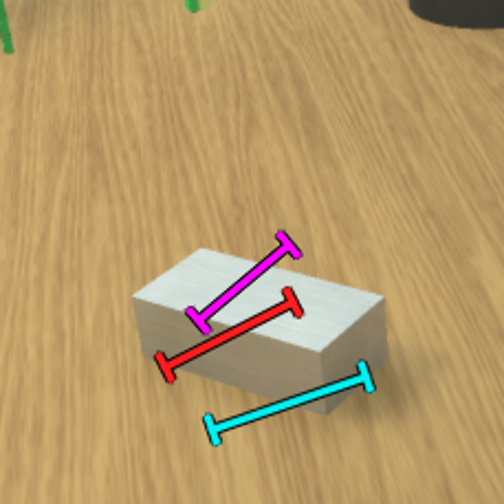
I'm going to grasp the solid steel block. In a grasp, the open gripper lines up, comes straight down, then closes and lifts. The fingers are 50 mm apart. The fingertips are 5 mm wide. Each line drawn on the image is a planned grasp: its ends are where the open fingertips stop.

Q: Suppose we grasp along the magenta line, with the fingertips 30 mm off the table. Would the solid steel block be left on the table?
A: Yes.
